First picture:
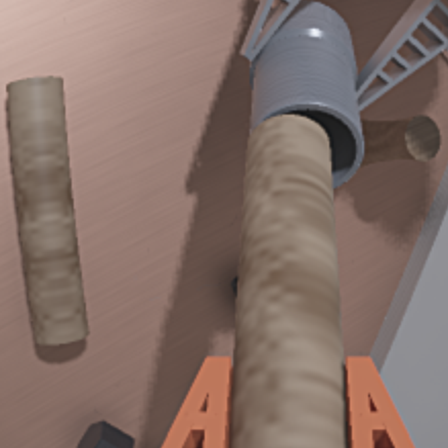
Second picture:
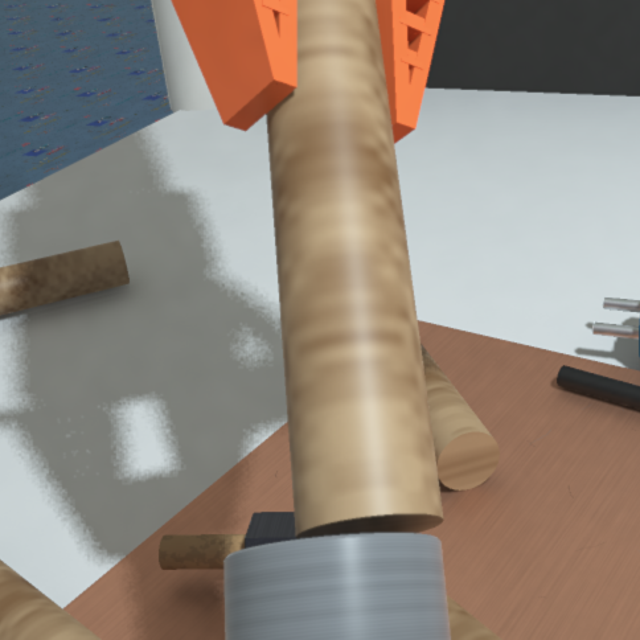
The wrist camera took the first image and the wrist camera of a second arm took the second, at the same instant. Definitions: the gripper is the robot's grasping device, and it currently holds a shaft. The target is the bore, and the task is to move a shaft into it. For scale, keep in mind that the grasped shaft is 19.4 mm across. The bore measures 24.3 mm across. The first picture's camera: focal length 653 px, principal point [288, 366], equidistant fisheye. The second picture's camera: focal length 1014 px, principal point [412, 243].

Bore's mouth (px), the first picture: [306, 151]
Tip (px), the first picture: [288, 148]
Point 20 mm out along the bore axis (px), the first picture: [308, 203]
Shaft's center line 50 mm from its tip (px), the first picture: [288, 314]
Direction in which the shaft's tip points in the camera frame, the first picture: [0.00, -0.83, 0.55]
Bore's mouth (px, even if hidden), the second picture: [333, 549]
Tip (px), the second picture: [370, 529]
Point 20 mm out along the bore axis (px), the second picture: [324, 397]
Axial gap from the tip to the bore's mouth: 2.1 mm
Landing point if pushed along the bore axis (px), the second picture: [371, 546]
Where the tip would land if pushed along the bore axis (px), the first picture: [288, 143]
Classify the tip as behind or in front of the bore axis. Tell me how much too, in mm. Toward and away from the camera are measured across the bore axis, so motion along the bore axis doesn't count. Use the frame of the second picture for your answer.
Behind, 0.8 mm
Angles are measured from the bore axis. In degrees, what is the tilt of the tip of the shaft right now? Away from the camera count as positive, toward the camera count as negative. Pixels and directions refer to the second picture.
-2.2°
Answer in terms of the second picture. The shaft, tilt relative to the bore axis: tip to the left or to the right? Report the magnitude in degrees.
Right, 1.6°
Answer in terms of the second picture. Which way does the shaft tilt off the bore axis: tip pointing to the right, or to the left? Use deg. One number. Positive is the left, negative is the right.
-1.6
